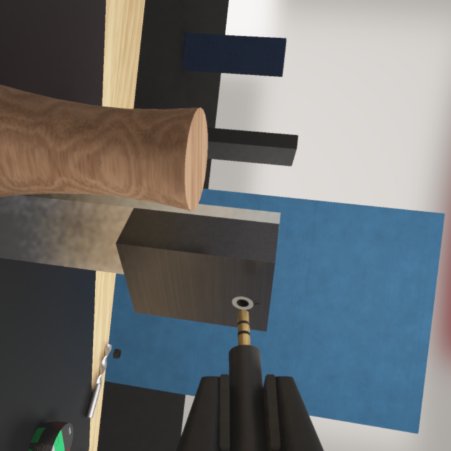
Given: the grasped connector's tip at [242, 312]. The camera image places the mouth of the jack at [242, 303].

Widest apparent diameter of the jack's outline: 13 px
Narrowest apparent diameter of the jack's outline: 7 px
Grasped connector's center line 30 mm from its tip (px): [246, 411]
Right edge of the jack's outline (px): [248, 304]
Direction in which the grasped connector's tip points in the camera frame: [0.00, -0.66, 0.75]
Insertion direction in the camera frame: [0.17, -0.68, 0.72]
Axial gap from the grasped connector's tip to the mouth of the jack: 8.6 mm
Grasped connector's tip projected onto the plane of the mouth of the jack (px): [246, 289]
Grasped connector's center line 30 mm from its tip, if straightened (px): [226, 411]

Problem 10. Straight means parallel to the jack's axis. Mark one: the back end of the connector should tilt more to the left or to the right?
left

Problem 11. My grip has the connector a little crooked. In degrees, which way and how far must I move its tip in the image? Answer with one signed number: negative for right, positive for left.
-9°

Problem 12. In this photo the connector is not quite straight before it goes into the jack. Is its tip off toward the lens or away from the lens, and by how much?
Away from the lens, 3°

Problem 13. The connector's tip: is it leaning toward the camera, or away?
away

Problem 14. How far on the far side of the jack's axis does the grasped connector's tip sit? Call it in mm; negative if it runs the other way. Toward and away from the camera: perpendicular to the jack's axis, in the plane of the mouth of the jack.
-7.6

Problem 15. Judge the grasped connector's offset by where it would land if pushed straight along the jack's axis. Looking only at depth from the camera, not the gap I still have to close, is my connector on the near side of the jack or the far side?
It's on the near side.

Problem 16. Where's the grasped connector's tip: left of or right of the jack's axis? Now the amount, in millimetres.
Right, 0.6 mm
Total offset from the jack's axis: 7.6 mm
